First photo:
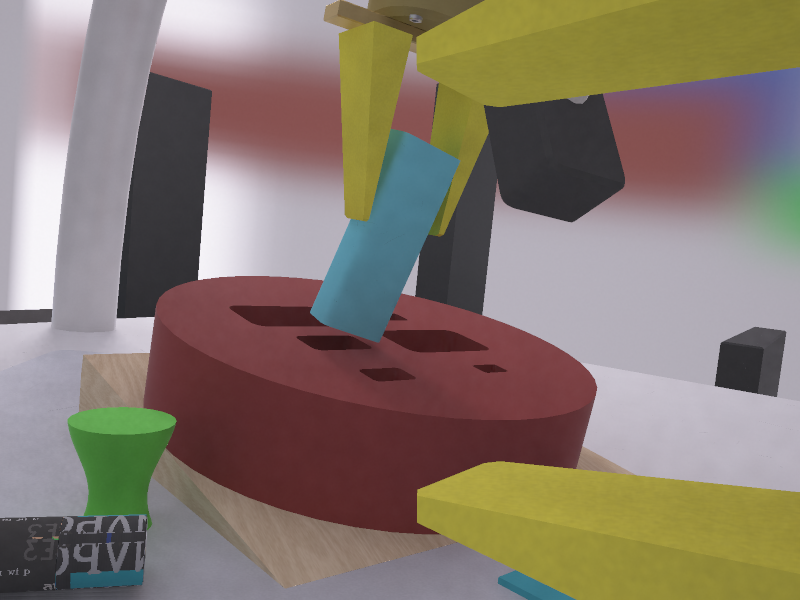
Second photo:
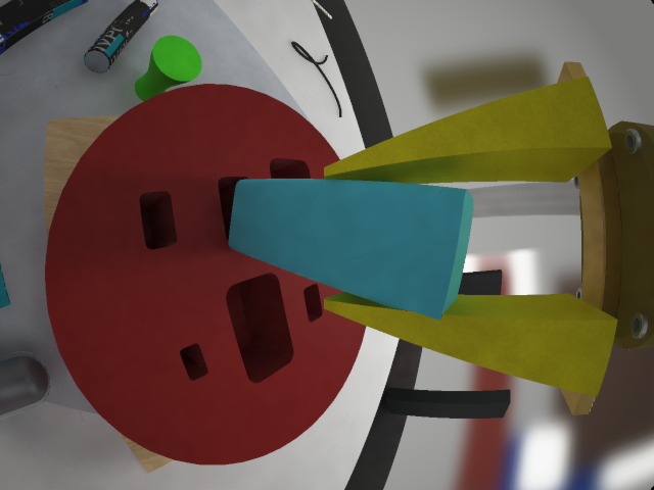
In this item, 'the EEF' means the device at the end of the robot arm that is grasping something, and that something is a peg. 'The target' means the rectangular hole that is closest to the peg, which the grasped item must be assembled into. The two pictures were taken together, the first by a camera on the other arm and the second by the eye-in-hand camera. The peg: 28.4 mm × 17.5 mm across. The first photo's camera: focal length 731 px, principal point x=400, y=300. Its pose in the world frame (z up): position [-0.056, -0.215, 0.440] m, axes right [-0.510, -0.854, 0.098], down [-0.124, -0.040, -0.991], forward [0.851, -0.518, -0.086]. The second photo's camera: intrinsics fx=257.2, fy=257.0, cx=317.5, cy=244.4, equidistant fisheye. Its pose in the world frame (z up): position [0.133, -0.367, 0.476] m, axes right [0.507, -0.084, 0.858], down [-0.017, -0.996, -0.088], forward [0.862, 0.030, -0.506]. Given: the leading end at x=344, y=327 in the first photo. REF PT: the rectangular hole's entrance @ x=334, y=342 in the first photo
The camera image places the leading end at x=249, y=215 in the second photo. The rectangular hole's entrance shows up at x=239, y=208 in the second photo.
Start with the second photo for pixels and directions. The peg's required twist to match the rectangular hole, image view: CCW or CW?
CCW
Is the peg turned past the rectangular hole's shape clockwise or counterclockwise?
clockwise
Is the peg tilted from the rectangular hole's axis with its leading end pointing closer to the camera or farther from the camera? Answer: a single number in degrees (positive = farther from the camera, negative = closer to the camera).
+5
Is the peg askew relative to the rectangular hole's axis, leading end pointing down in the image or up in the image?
Up
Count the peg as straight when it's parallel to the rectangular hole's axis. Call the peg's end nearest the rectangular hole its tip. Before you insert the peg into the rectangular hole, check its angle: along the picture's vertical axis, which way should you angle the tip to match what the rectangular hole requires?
Down
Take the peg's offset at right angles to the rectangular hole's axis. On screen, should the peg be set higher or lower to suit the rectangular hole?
higher
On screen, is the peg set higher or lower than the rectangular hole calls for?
lower
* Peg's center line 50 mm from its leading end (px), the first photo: x=394, y=214
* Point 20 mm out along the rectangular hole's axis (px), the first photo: x=343, y=295
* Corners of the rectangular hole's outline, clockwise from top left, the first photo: x=293, y=335, x=350, y=335, x=375, y=348, x=316, y=350
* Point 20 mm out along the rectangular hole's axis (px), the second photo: x=268, y=200
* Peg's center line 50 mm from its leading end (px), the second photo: x=352, y=234
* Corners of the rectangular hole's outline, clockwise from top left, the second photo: x=217, y=177, x=250, y=176, x=260, y=238, x=227, y=245
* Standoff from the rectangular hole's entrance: 6.3 mm
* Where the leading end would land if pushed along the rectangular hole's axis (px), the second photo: x=241, y=218
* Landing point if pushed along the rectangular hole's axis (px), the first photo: x=341, y=342
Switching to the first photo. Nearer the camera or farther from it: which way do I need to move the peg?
Nearer the camera.
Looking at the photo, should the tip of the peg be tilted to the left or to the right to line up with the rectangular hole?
To the right.
